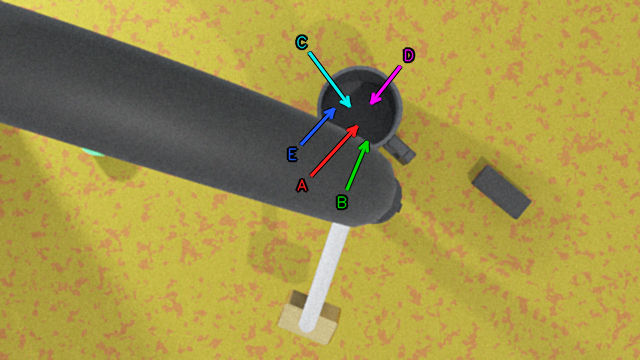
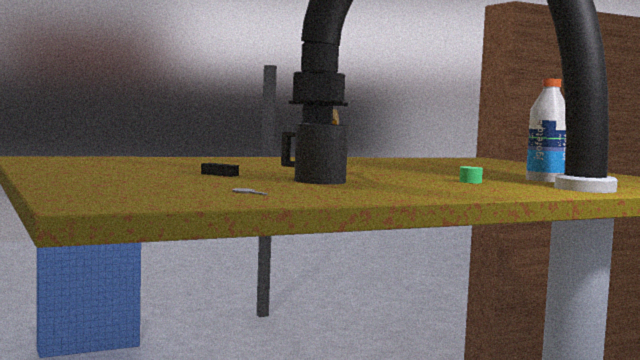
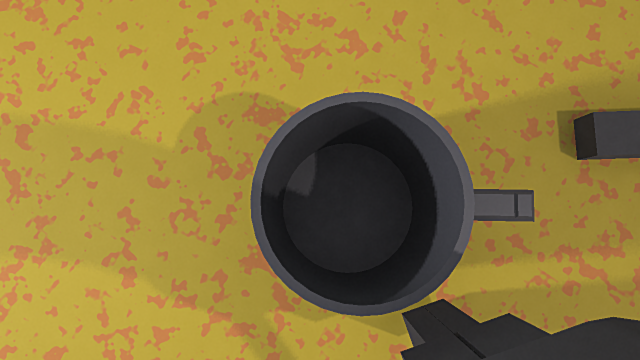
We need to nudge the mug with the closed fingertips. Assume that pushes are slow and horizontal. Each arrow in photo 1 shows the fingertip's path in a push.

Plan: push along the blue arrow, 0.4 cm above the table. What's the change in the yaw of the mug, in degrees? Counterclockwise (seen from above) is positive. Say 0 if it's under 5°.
-21
